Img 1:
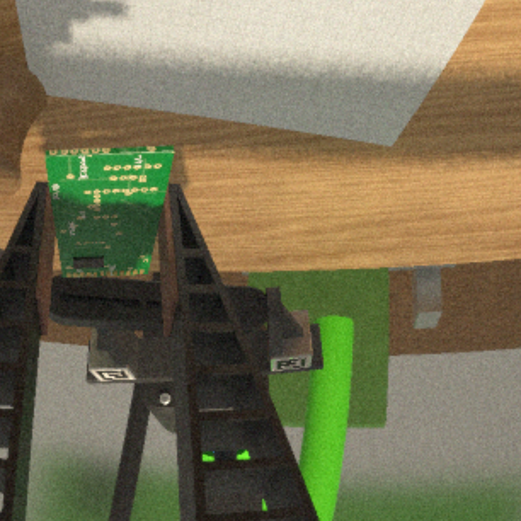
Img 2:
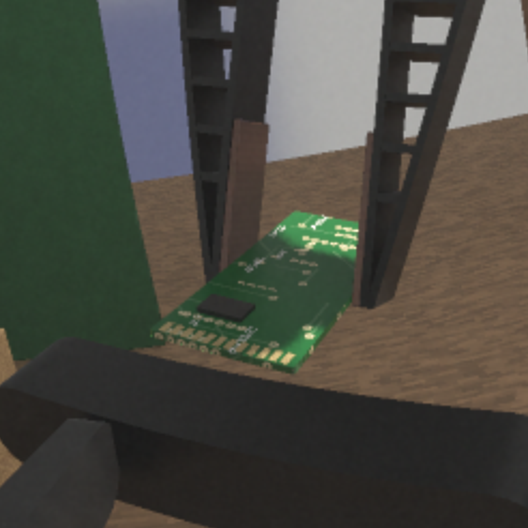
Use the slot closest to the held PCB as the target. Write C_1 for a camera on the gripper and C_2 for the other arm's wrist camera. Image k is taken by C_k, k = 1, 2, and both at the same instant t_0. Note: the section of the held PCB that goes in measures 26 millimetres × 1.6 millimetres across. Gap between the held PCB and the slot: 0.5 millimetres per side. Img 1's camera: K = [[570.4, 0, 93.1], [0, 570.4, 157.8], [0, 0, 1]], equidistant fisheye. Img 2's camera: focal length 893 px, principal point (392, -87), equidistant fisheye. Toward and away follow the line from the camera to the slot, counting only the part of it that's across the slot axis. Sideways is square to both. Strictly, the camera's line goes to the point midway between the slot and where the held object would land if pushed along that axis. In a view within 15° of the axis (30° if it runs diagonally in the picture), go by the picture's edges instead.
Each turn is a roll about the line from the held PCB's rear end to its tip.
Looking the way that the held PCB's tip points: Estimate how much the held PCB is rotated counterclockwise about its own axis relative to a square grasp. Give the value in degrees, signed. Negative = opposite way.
4

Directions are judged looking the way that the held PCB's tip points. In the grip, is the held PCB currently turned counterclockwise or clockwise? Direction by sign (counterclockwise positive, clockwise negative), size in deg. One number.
4

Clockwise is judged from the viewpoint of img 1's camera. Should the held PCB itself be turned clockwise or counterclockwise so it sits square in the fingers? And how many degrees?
4 degrees clockwise

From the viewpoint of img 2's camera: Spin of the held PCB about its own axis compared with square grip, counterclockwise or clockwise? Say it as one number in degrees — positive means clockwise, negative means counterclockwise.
4
